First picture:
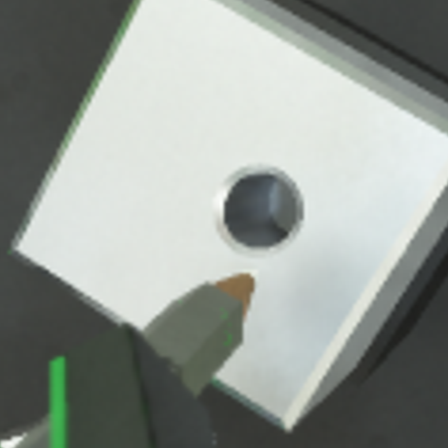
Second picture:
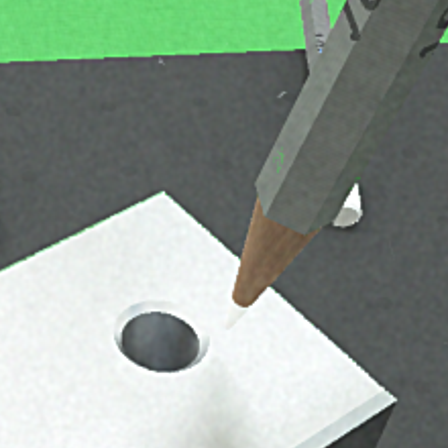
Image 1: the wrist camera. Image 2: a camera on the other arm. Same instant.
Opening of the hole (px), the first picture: (258, 211)
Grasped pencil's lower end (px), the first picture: (255, 272)
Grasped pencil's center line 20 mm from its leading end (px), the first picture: (215, 313)
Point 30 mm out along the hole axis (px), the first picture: (199, 225)
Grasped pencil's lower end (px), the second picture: (227, 326)
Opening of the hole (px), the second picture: (161, 335)
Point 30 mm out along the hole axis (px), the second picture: (199, 158)
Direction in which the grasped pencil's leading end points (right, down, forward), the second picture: [-0.22, 0.58, 0.79]
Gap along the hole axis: 4.8 mm
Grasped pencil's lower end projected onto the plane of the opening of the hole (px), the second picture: (220, 351)
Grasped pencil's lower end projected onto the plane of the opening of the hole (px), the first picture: (263, 269)
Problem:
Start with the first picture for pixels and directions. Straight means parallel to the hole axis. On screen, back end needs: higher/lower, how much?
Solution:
Higher, 9.0°
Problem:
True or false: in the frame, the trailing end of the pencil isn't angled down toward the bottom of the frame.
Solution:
False
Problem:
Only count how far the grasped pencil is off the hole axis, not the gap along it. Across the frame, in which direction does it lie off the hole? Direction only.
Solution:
right
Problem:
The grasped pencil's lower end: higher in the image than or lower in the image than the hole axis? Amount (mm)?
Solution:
7.8 mm lower
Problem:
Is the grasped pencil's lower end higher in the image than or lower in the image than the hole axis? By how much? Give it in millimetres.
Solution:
7.8 mm lower
